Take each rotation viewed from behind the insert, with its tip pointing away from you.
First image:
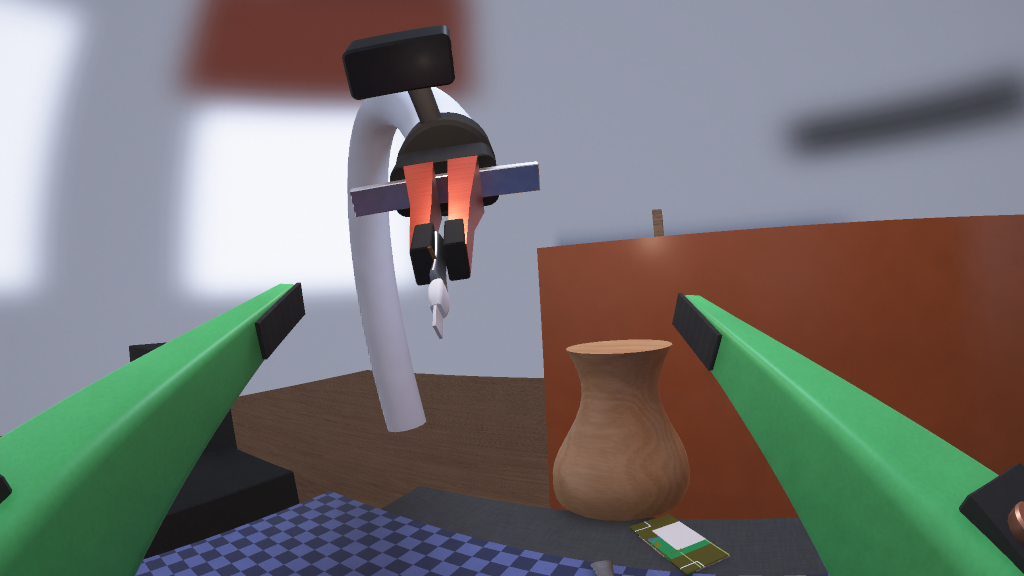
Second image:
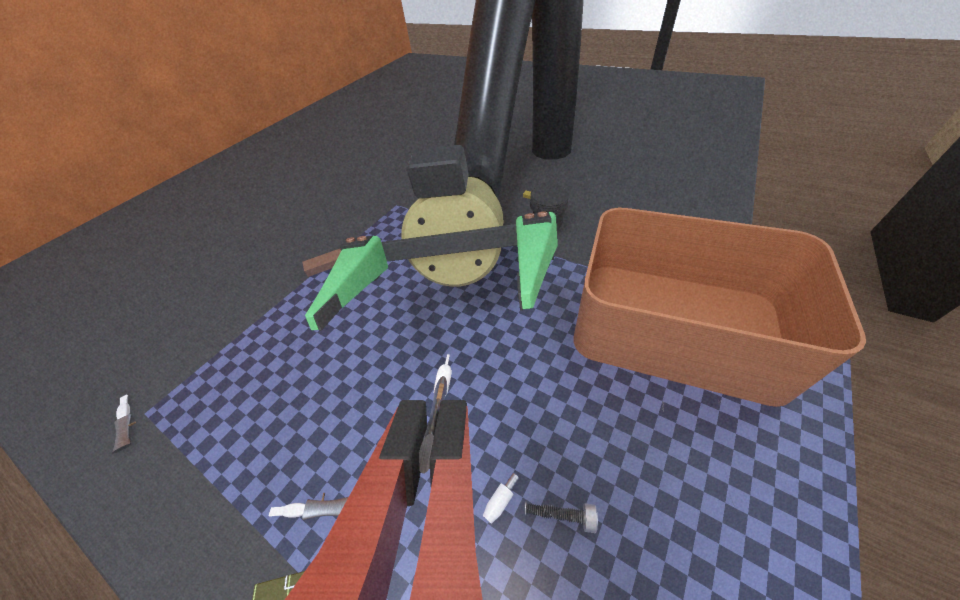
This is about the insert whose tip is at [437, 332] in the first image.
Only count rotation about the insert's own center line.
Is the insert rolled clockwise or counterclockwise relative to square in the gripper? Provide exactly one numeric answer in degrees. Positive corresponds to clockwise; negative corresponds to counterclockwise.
12
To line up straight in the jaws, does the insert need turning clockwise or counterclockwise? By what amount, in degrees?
12° counterclockwise
